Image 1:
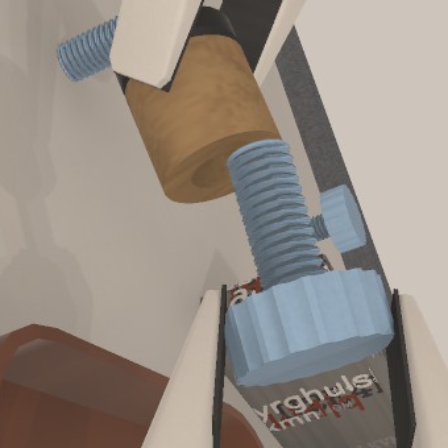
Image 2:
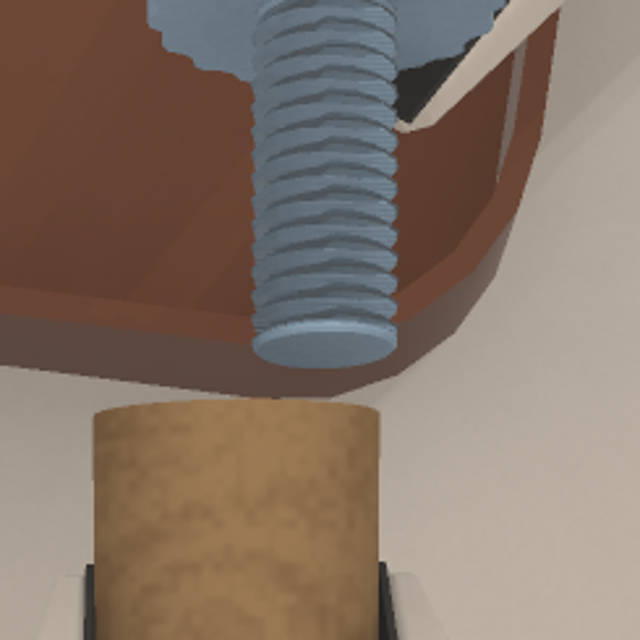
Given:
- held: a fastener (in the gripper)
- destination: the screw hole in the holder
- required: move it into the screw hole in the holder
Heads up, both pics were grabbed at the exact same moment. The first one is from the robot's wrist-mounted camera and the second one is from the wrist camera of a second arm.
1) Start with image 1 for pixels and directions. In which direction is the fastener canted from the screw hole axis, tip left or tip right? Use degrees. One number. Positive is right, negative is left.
+7.2
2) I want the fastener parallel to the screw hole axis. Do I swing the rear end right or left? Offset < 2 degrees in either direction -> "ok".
Right
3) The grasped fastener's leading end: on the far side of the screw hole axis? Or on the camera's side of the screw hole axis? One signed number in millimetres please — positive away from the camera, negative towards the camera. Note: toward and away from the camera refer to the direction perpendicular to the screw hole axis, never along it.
-7.6
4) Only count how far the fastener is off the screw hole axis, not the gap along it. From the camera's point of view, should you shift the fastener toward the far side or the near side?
The far side
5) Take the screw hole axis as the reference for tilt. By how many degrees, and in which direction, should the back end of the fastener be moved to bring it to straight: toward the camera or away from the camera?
1.8°, toward the camera
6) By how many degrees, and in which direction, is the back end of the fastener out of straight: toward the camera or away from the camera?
1.8°, away from the camera
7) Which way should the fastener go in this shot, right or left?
It should go left.
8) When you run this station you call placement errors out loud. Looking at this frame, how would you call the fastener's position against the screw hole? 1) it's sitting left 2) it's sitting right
2
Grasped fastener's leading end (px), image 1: (257, 153)
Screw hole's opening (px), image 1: (224, 168)
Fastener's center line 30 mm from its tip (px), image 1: (312, 345)
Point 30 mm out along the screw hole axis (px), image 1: (297, 339)
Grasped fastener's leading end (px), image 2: (324, 350)
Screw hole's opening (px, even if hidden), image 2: (235, 415)
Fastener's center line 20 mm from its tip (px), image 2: (324, 56)
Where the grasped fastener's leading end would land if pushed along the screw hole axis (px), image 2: (324, 402)
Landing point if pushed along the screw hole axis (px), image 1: (248, 133)
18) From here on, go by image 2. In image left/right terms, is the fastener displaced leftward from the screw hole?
No
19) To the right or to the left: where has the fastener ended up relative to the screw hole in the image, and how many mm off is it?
To the right, 6.1 mm
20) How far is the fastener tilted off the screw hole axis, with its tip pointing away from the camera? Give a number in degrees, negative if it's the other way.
-7.5
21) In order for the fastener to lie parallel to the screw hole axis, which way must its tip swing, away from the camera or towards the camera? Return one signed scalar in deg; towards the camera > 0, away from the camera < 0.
-7.5
